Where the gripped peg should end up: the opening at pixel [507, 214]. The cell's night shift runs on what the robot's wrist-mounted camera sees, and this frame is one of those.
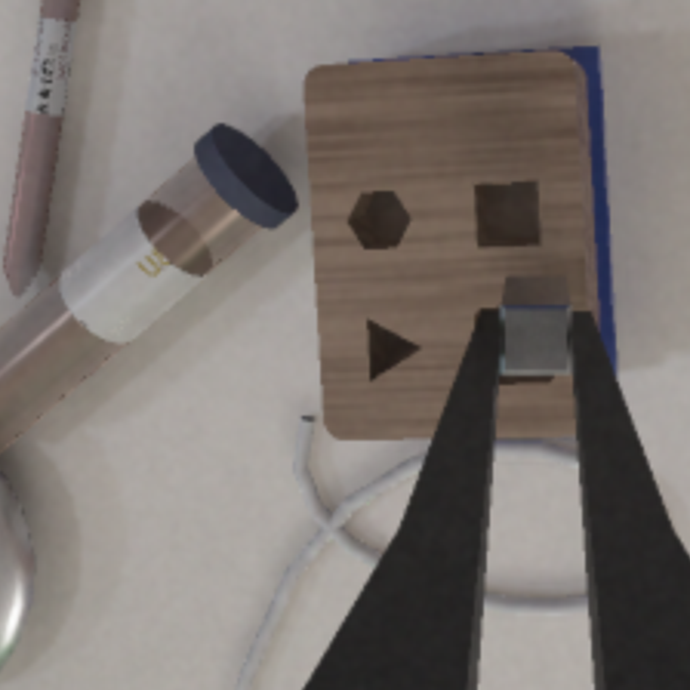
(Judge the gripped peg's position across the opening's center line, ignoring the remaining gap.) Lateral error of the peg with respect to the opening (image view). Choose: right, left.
Right
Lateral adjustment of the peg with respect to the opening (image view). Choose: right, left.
Left
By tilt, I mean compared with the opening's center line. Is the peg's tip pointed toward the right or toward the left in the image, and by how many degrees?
Toward the left, 6°
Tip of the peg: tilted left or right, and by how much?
Left by 6°
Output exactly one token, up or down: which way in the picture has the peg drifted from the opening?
down
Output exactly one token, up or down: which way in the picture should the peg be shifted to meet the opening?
up
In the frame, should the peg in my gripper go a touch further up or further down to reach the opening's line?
up
